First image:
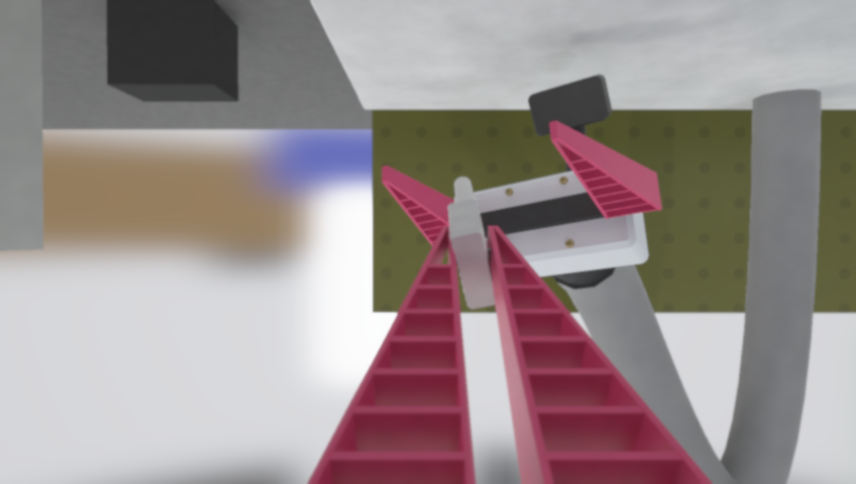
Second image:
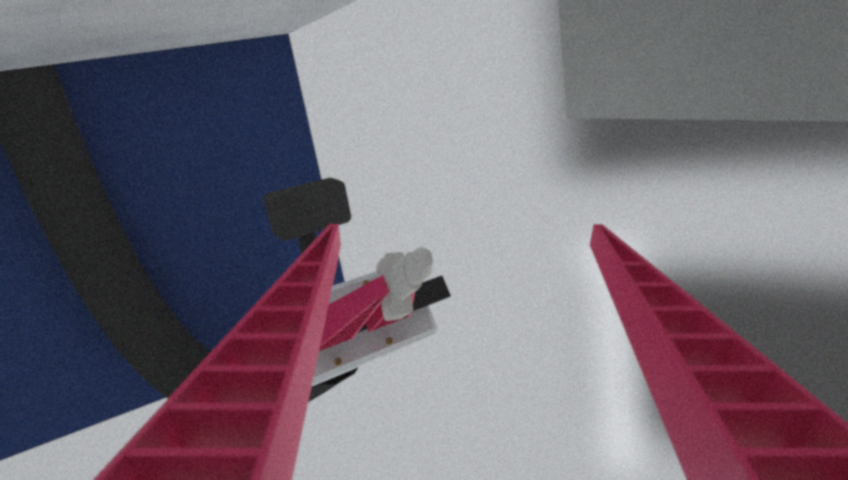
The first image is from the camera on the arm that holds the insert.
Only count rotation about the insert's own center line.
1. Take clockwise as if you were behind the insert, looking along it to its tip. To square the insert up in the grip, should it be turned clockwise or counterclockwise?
clockwise
